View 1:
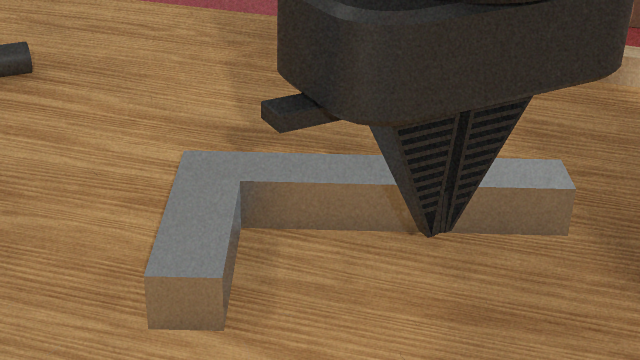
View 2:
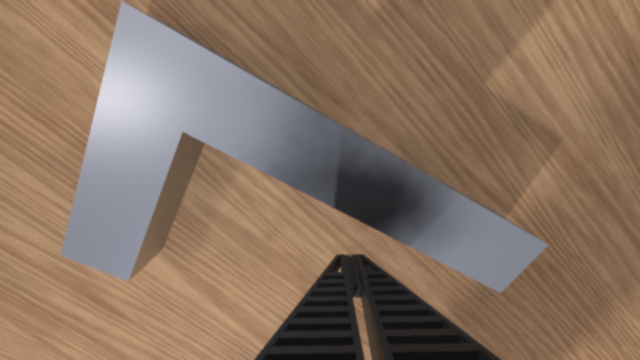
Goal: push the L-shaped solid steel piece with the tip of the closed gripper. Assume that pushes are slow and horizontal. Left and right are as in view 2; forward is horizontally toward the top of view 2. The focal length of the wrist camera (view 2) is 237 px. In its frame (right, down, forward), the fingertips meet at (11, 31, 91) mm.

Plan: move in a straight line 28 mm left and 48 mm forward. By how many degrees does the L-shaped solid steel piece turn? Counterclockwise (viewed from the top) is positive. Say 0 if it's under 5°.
15

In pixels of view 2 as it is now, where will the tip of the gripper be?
(268, 133)
